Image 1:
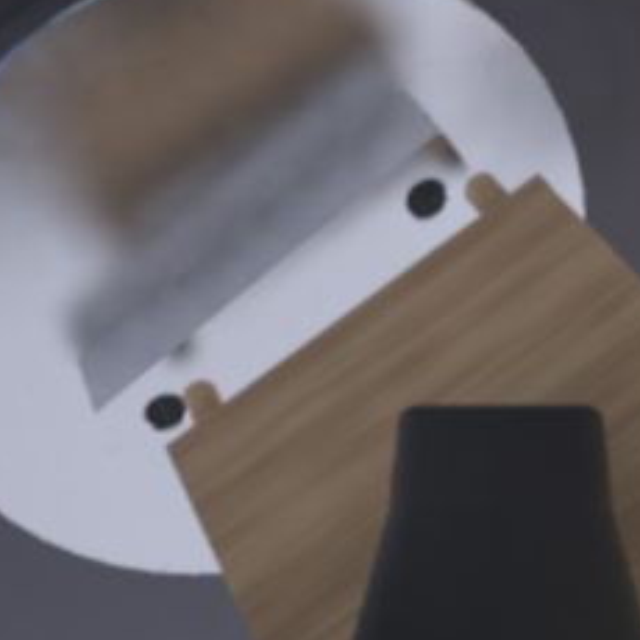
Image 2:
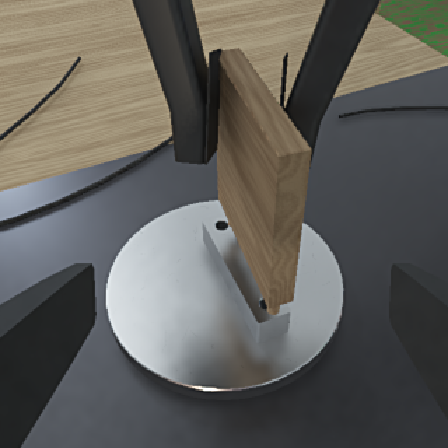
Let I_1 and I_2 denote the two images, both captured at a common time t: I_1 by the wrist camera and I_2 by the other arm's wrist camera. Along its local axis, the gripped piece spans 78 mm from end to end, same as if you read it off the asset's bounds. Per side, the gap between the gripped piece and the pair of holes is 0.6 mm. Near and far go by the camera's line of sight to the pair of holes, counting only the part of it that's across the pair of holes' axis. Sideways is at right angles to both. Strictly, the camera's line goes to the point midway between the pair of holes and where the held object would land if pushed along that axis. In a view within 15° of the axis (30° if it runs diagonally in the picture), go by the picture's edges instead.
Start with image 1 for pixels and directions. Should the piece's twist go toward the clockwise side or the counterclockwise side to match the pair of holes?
counterclockwise

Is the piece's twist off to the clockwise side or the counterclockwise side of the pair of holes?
clockwise

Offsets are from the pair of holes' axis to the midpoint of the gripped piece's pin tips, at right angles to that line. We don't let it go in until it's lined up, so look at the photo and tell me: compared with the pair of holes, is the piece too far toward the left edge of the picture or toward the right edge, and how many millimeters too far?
Toward the right edge, 6 mm

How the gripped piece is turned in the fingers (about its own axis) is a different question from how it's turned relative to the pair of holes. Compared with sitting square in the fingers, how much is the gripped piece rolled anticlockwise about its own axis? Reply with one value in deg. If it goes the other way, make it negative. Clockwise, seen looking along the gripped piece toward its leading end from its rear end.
27

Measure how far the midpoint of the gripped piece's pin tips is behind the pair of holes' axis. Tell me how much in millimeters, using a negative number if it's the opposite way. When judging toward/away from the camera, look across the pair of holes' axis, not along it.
-2
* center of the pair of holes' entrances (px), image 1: (295, 307)
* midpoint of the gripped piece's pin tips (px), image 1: (338, 289)
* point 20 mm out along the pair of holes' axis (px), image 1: (342, 390)
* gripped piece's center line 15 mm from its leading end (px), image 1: (379, 350)
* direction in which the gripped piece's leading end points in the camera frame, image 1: [-0.41, -0.61, 0.68]
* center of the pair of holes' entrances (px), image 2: (242, 261)
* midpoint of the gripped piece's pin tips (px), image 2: (251, 264)
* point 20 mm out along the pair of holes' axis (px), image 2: (243, 226)
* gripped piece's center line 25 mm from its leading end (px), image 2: (253, 220)
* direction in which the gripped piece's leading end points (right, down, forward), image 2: [-0.01, 0.73, 0.68]
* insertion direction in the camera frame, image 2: [-0.01, 0.75, 0.66]
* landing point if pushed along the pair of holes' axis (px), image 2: (251, 271)
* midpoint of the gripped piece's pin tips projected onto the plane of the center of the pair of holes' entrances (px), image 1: (327, 272)
